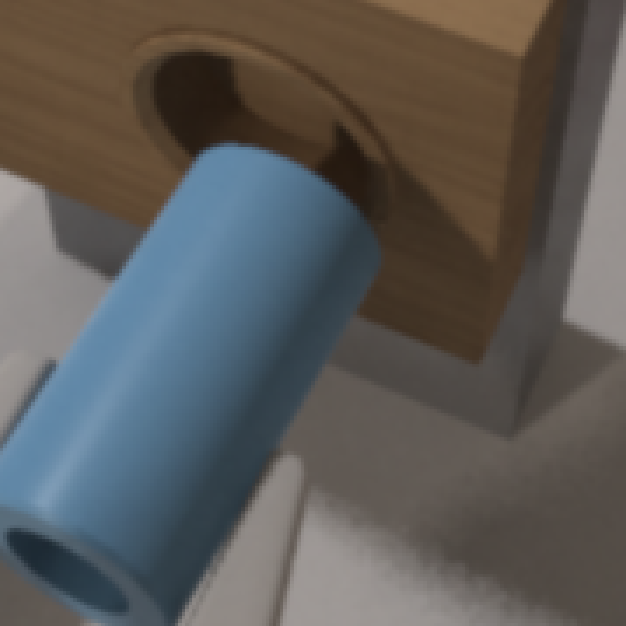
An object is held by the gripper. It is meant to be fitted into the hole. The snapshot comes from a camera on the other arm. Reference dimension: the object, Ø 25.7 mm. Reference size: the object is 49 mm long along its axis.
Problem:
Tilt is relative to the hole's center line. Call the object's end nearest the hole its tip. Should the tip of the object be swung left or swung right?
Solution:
It should be swung left.
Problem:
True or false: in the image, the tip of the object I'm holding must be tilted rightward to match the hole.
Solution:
False
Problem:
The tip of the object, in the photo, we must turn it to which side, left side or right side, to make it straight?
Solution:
left
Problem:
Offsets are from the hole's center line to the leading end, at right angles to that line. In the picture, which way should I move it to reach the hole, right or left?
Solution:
left
